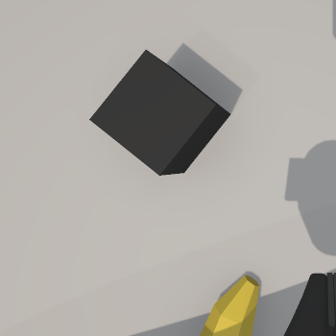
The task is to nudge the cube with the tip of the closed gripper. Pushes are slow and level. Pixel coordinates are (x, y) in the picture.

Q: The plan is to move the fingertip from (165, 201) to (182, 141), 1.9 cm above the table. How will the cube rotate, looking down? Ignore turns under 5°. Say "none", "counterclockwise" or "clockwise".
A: counterclockwise
